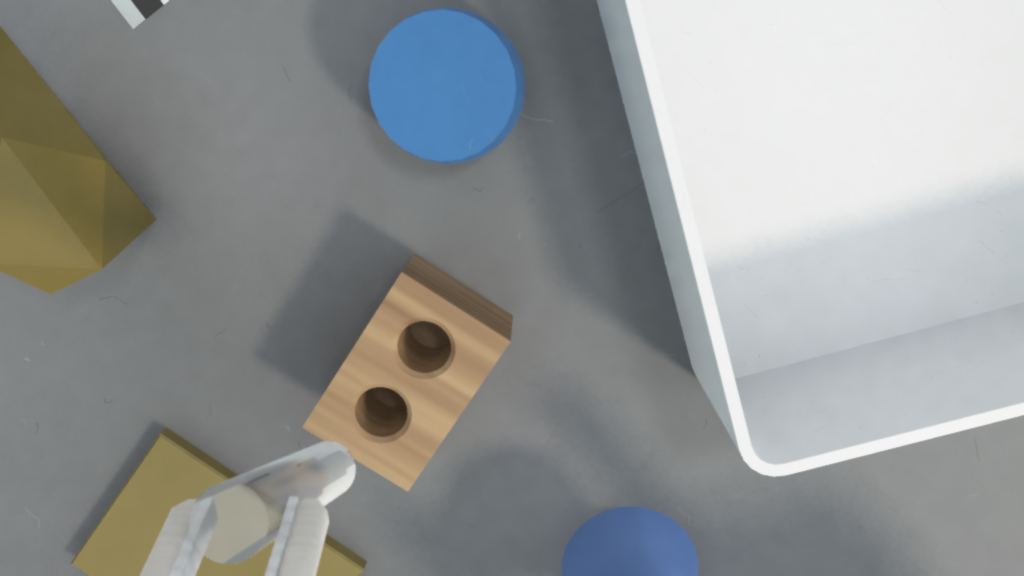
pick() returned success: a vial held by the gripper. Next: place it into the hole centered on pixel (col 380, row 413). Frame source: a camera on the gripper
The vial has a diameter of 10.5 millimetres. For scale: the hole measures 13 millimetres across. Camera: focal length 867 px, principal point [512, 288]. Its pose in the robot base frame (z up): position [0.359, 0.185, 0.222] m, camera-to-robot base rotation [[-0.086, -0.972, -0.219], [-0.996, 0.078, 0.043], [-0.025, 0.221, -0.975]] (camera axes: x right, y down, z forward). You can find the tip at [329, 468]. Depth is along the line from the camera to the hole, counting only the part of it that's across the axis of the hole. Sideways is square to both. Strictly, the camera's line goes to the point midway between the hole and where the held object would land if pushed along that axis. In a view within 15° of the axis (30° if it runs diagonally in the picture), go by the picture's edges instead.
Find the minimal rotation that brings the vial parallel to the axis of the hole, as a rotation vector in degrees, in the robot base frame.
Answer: [0, -17, 0]
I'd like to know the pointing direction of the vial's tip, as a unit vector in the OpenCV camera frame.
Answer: [0.05, 0.07, 1.00]
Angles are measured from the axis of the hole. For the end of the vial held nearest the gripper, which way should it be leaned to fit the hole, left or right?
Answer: right
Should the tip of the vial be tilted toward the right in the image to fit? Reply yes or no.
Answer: no
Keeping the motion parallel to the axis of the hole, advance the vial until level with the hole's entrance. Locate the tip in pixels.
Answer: [375, 383]
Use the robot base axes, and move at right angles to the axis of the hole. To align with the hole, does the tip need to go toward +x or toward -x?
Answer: -x
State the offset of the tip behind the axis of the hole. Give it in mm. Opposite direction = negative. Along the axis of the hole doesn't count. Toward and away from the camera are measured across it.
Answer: -6
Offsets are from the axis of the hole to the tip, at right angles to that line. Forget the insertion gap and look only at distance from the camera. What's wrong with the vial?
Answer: Too close to the camera.
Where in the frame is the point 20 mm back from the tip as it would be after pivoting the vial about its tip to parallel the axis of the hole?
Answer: [301, 520]
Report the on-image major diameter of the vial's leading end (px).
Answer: 51
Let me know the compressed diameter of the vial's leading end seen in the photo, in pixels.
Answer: 49
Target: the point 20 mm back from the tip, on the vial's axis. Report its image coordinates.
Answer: [297, 486]
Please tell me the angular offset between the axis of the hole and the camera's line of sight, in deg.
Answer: 23
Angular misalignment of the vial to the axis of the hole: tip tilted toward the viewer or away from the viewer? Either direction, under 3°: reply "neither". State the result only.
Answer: away
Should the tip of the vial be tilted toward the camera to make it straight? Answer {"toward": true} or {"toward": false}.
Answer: {"toward": true}
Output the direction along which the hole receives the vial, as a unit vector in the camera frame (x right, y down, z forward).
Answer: [0.03, -0.22, 0.97]
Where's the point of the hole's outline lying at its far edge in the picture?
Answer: [369, 435]
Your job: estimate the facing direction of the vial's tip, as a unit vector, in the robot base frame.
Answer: [-0.29, 0.00, -0.96]
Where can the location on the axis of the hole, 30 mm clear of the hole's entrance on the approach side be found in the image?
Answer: [355, 465]
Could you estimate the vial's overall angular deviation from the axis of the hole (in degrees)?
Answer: 17
